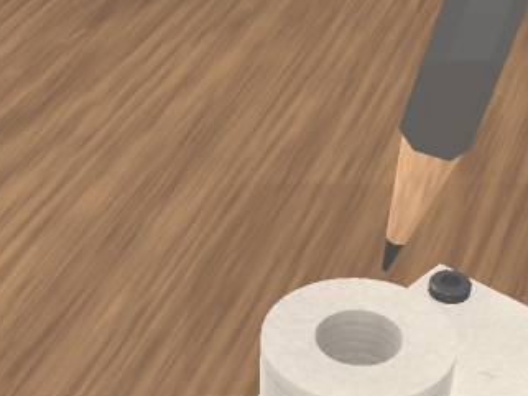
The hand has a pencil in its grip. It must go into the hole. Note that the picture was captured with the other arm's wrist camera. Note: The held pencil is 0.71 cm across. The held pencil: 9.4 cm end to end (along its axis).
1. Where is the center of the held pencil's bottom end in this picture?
(384, 268)
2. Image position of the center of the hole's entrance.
(359, 337)
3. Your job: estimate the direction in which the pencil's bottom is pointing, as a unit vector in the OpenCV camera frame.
[-0.23, 0.68, 0.69]
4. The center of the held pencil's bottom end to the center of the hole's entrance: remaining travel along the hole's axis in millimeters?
8.7 mm
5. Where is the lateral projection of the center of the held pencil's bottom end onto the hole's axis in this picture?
(364, 271)
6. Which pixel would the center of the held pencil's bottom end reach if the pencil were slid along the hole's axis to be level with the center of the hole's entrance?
(378, 334)
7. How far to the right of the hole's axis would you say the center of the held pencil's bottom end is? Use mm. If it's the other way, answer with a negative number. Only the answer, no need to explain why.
2.0
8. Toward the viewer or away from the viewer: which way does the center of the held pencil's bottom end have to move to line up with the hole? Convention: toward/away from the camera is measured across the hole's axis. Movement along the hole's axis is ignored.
Toward
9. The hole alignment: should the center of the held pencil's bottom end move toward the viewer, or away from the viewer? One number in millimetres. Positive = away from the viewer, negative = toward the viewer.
-0.8
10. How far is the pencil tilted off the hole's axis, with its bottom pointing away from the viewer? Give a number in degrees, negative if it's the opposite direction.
0
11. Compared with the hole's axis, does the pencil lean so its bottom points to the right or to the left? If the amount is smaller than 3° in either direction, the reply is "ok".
Left
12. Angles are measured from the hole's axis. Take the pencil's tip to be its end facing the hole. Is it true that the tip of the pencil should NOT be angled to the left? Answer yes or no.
yes
